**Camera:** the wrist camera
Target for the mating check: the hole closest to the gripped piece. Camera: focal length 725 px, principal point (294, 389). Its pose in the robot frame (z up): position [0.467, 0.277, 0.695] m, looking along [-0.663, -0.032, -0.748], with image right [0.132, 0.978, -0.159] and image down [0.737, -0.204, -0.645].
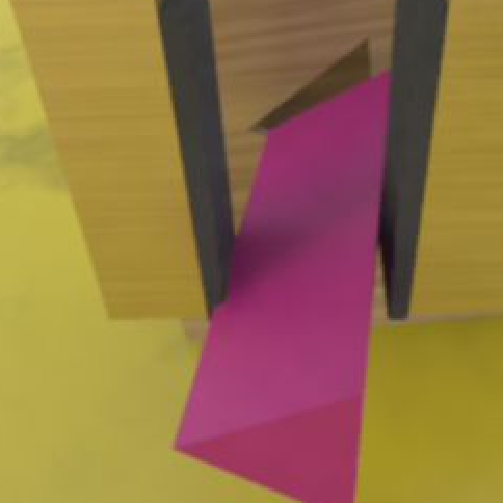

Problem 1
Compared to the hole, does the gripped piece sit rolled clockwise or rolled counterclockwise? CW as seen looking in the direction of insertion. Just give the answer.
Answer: Clockwise

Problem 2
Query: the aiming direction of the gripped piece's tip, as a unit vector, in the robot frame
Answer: [-0.97, 0.26, -0.03]

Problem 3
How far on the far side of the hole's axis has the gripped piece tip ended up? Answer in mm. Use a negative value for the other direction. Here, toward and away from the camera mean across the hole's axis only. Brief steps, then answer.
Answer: Tip at (347, 134), hole at (331, 118)
Gap along the axis ≈ 4.4 mm
Pushed straight in, it lands at (347, 115)
Its miss has a component of 3.4 px closer to the camera
Scale that way ≈ 7.52 px/mm
Offset = 3.4 / 7.52 = 0.5 mm
Answer: -0.5

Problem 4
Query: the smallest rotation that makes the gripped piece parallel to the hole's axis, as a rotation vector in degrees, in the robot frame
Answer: [0, 2, 5]

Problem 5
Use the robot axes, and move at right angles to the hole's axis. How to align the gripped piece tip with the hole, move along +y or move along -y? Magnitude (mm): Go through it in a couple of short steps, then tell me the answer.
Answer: Move right ≈ -2.0 mm, along [0.17, 0.98, -0.12]
Move farther from the camera ≈ 0.5 mm, along [-0.02, -0.11, -0.99]
y: -2.0 × 0.98 + 0.5 × -0.11 = -2.0 mm
Answer: -y, 2.0 mm

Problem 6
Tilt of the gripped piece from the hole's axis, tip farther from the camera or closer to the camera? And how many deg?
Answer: Farther, 1 deg

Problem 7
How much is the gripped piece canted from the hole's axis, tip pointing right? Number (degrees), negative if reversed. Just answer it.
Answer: 5

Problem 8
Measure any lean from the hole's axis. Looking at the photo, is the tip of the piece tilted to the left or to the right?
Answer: To the right.

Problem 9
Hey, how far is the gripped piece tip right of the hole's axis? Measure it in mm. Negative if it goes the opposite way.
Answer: 2.0

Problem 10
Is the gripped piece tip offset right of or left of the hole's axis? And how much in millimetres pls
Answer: Right, 2.0 mm

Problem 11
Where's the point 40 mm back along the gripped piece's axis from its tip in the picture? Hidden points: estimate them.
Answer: (307, 378)

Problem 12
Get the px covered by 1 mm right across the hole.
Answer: 8.0

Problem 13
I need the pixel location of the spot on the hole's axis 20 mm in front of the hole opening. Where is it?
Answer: (329, 216)
